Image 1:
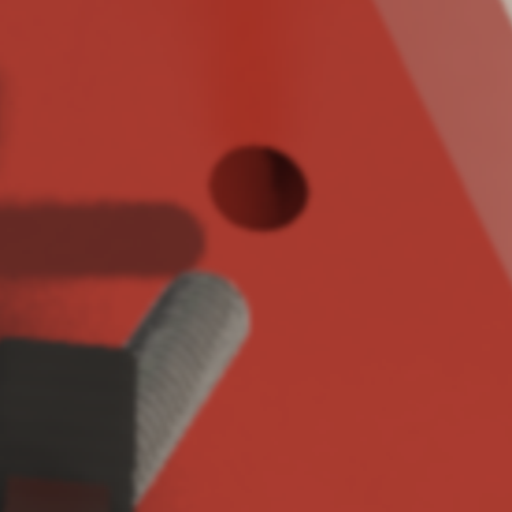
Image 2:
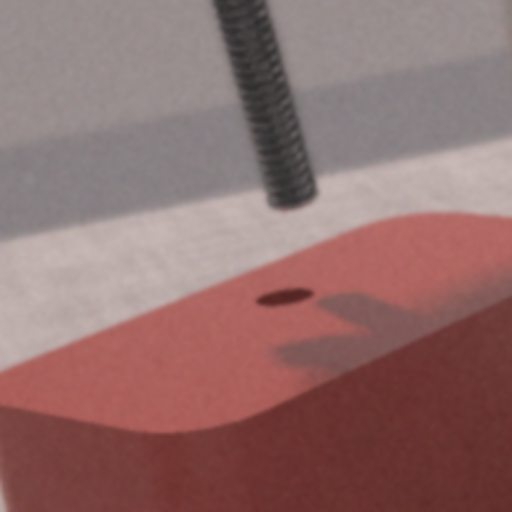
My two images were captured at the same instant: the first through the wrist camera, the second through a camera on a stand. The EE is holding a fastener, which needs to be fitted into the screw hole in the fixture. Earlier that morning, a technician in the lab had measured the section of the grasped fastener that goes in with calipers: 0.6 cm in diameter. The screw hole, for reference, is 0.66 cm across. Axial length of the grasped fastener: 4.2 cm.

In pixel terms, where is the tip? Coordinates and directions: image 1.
(205, 311)
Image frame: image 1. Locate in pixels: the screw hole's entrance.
(258, 189)
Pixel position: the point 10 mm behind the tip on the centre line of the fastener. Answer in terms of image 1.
(157, 382)
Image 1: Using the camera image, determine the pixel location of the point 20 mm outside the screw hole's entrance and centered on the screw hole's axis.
(215, 368)
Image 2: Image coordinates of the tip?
(293, 199)
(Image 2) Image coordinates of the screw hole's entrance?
(284, 297)
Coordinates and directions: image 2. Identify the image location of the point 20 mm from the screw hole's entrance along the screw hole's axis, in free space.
(254, 118)
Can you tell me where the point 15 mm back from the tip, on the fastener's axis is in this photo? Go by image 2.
(258, 71)
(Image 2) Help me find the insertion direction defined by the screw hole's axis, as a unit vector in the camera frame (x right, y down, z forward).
[0.12, 0.92, 0.37]
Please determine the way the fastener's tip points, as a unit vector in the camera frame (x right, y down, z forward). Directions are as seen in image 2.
[0.19, 0.82, 0.54]
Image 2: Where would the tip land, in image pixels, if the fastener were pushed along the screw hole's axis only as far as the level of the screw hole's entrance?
(310, 296)
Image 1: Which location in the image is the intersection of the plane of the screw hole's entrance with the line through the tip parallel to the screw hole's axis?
(229, 217)
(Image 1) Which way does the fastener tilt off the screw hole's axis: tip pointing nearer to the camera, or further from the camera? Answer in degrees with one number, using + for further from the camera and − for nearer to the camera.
6
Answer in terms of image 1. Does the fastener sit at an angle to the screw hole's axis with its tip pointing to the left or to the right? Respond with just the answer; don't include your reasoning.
right
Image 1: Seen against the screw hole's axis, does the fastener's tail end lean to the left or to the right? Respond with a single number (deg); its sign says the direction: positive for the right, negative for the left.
-10
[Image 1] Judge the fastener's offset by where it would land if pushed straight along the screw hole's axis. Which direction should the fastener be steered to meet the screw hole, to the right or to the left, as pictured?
It should be steered to the right.
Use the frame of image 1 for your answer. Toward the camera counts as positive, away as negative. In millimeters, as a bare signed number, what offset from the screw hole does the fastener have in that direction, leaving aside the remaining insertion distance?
-2.6
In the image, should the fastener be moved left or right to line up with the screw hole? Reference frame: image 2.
Left
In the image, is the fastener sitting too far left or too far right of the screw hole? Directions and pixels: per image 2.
Right
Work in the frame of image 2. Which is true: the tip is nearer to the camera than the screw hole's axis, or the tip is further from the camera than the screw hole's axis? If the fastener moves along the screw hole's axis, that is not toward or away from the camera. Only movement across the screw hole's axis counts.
nearer
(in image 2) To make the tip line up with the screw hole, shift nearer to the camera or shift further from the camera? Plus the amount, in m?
further, 0.0012 m
